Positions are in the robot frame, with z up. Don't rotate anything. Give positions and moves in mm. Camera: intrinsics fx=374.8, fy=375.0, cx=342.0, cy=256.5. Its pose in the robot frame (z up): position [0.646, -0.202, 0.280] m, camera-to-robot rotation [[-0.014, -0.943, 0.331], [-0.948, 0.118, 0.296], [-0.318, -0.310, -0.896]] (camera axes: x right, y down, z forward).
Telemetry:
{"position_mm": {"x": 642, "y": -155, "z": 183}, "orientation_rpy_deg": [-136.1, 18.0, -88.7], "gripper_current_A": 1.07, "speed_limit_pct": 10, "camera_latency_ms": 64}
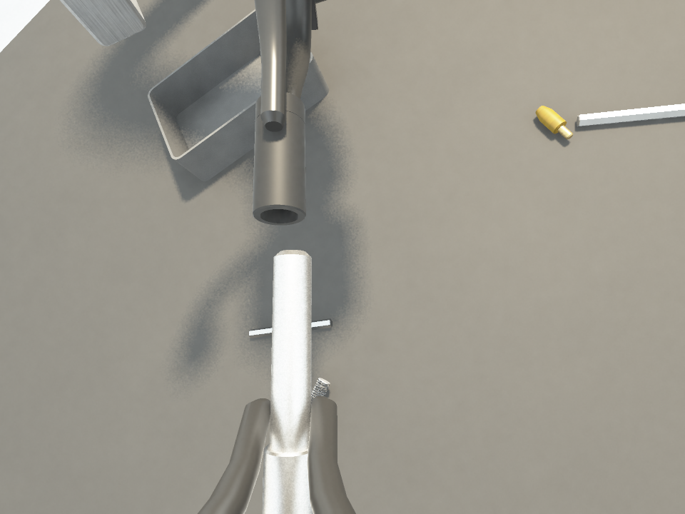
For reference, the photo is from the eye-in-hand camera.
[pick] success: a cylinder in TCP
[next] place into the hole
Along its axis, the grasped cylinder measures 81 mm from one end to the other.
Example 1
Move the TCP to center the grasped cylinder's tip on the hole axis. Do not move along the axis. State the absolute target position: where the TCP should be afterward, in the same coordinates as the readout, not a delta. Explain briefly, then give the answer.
Now at {"x": 642, "y": -155, "z": 183}
Move by {"x": 0, "y": 3, "z": 2}
x: 642 + 0 = 642
y: -155 + 3 = -152
z: 183 + 2 = 185
=> {"x": 642, "y": -152, "z": 185}
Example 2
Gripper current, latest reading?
1.07 A
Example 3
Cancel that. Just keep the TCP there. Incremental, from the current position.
{"x": 0, "y": 0, "z": 0}
